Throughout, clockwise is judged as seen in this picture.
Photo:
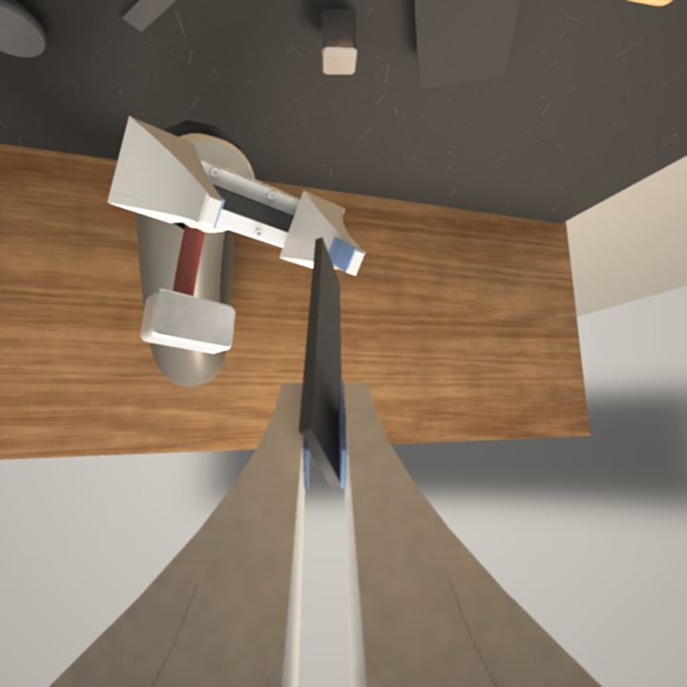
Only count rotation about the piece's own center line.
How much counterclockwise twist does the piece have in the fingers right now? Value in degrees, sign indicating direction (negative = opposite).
19.6
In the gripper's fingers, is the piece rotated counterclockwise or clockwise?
counterclockwise
